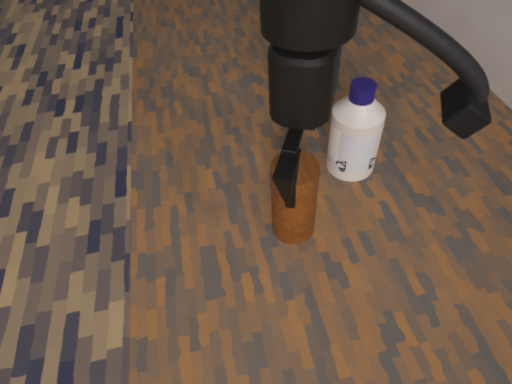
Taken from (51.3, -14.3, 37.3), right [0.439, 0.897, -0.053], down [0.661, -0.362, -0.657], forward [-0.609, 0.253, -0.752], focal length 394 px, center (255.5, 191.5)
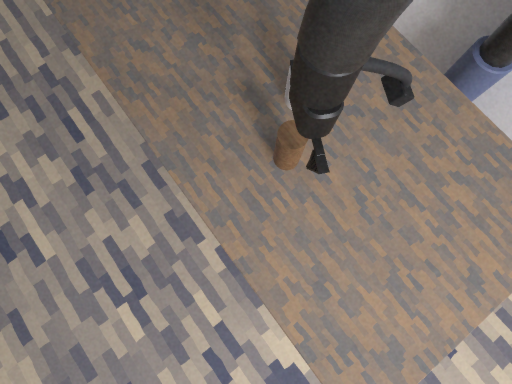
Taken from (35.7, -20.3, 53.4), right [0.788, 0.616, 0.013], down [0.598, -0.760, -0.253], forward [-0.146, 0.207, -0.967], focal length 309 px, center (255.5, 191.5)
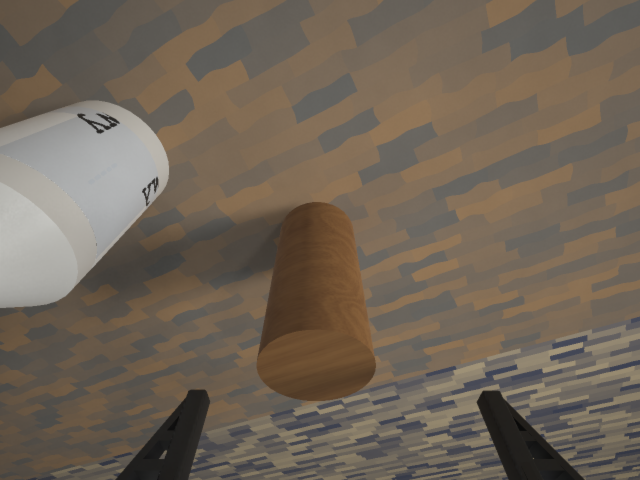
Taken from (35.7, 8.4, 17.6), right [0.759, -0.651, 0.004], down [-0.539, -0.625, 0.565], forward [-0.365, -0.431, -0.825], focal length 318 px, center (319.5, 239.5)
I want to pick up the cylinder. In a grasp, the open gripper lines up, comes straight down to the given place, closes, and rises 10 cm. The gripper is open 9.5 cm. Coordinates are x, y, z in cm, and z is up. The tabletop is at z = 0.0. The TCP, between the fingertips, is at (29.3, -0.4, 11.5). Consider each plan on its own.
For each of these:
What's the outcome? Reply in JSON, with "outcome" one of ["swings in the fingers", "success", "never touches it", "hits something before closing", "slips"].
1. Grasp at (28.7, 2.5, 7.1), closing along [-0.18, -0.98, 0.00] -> {"outcome": "hits something before closing"}
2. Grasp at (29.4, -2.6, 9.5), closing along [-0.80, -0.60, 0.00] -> {"outcome": "slips"}
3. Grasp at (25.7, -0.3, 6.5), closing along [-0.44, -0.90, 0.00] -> {"outcome": "slips"}
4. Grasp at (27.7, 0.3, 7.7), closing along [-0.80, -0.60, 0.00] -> {"outcome": "success"}
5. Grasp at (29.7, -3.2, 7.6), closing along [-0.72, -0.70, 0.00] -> {"outcome": "never touches it"}
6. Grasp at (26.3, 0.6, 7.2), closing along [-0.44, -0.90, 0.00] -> {"outcome": "slips"}
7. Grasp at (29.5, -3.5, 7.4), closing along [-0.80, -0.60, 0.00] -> {"outcome": "never touches it"}
